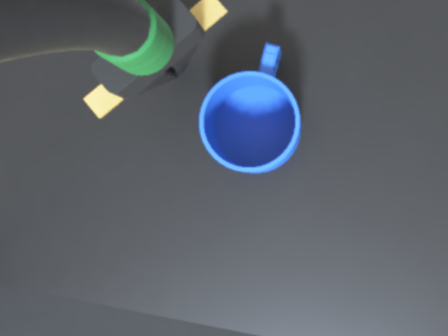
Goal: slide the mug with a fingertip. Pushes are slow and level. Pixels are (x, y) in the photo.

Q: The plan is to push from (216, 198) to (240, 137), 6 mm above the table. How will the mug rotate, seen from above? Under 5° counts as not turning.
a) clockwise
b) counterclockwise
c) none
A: a
